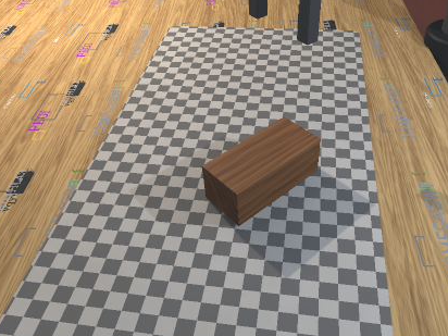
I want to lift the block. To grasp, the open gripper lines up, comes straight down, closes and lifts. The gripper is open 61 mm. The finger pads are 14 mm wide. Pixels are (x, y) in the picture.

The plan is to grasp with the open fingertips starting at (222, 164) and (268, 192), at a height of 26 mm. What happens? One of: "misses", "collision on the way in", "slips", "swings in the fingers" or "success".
success
